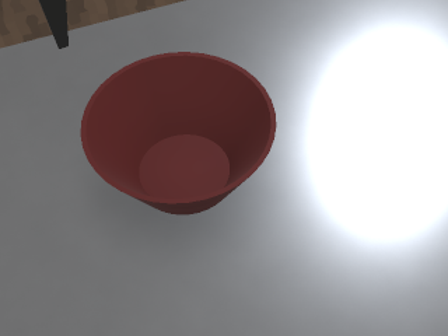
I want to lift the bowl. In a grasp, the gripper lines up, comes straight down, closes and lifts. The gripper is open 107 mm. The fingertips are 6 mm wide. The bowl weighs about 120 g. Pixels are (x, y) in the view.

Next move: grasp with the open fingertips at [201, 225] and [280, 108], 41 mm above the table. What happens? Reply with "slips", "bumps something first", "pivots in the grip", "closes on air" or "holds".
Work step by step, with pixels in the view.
Way in: clear.
The fingers overlap it by 13 mm from their tips.
They meet a corner or a slope.
That's too steep for friction to hold.
Answer: slips
